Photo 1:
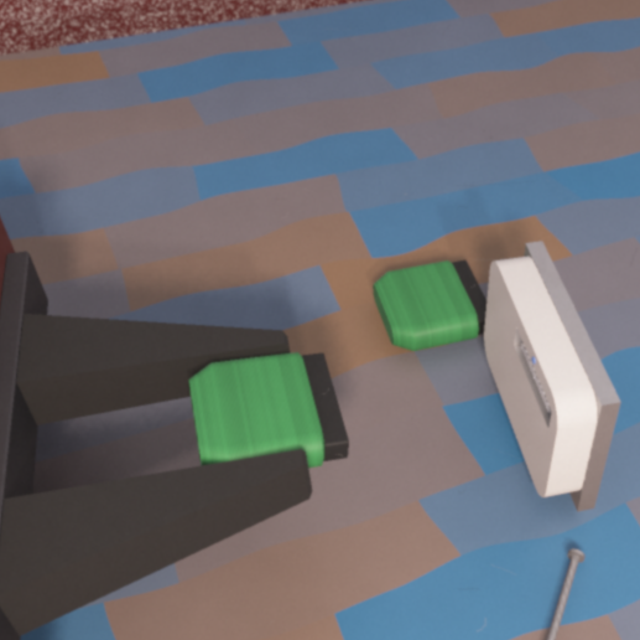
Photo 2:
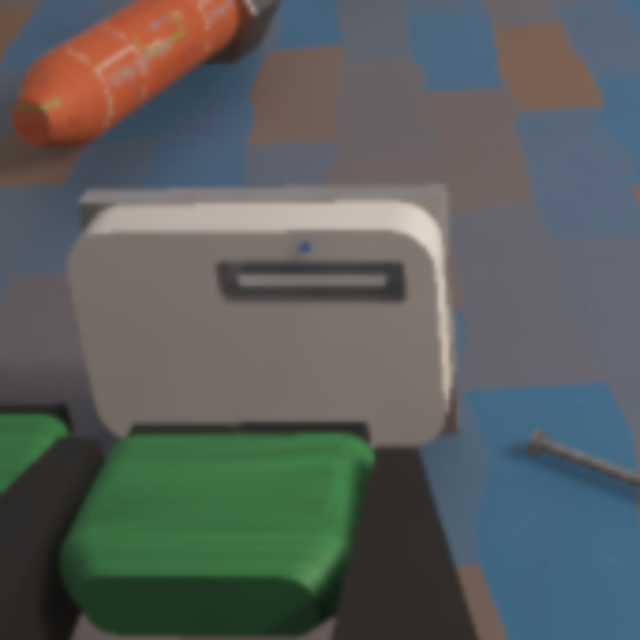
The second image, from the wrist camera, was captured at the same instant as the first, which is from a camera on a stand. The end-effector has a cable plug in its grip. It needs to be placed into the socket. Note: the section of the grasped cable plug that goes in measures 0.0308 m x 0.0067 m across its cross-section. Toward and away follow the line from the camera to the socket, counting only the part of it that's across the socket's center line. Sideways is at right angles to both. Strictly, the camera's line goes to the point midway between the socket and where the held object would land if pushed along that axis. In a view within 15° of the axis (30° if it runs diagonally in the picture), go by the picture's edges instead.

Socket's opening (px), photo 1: (531, 376)
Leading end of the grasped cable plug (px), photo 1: (335, 403)
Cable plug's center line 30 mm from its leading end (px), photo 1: (213, 420)
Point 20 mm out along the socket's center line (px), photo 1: (460, 388)
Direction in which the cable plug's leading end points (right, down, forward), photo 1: [0.94, -0.11, 0.32]
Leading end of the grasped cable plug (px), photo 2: (251, 445)
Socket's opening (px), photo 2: (310, 282)
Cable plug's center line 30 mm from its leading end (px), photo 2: (204, 583)
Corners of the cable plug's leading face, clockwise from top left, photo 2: (131, 422), (368, 419), (373, 466), (139, 468)
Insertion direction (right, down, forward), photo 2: [-0.02, -0.44, 0.90]
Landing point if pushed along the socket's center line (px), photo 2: (321, 252)
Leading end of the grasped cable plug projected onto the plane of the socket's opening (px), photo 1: (536, 369)

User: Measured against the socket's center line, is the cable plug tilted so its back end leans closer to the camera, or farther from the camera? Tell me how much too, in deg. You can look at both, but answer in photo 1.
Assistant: Closer, 6°

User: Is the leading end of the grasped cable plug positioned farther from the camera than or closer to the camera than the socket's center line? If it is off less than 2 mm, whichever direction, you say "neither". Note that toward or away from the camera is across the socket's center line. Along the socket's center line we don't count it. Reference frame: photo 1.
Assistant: Closer

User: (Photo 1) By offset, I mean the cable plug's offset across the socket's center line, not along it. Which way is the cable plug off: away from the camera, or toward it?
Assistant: toward

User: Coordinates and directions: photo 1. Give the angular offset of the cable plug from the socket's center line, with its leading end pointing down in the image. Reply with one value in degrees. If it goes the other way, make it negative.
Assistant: 1
